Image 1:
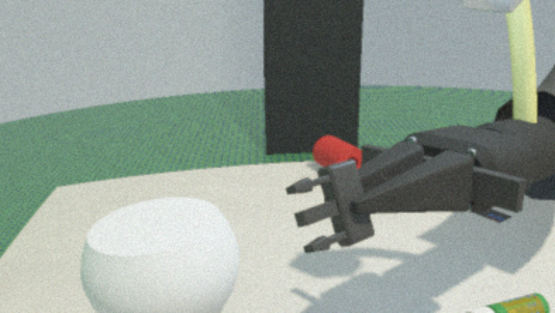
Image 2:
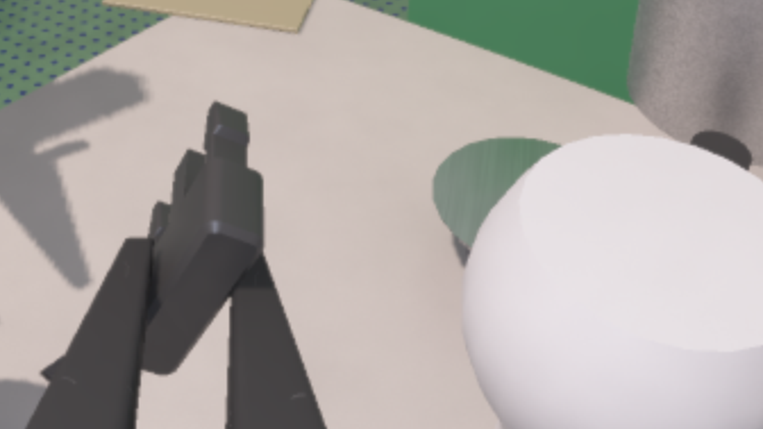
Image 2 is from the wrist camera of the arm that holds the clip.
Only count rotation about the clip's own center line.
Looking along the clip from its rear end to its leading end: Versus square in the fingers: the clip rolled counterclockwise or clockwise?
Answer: clockwise
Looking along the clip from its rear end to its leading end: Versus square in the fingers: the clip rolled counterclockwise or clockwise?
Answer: clockwise
